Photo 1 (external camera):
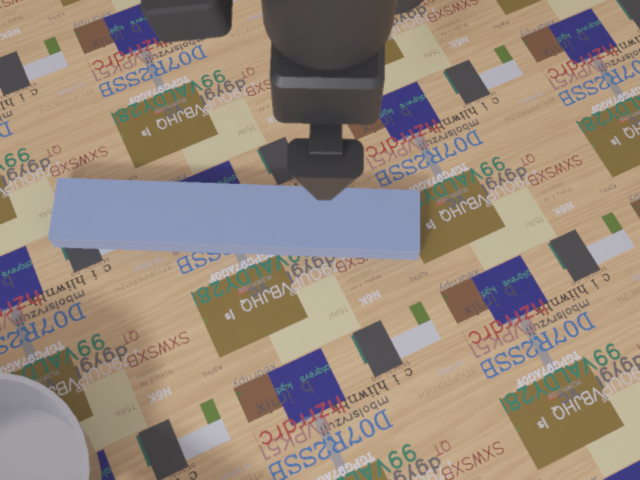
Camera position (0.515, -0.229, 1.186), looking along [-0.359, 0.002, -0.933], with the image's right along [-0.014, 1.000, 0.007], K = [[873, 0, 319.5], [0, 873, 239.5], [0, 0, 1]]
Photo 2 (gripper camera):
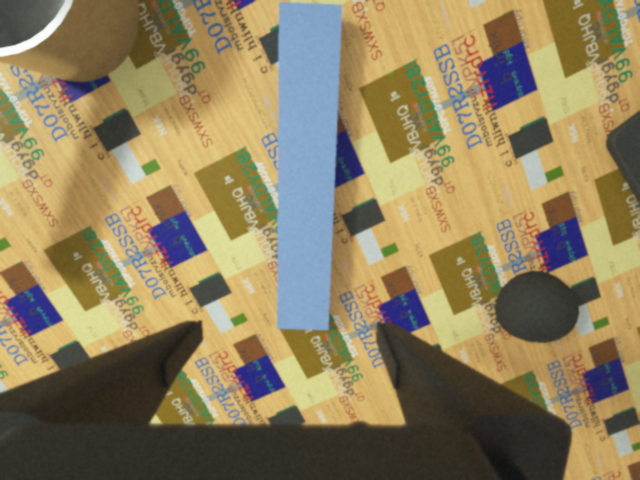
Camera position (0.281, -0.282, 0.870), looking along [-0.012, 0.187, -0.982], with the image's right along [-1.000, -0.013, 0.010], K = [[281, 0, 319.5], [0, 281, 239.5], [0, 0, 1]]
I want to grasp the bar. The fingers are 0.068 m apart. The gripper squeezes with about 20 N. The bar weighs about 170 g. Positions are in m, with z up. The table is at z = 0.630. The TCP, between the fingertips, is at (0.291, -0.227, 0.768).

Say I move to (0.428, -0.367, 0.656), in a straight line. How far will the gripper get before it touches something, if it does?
About 0.194 m

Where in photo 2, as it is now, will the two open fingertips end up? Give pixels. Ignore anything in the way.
(53, 57) and (154, 59)

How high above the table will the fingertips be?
0.026 m

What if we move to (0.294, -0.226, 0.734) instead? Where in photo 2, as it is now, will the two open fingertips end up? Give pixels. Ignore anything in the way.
(223, 297) and (356, 298)

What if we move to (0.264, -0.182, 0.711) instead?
(288, 349) and (396, 350)

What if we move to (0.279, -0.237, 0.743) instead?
(247, 283) and (390, 284)

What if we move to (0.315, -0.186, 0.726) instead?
(195, 358) and (315, 359)
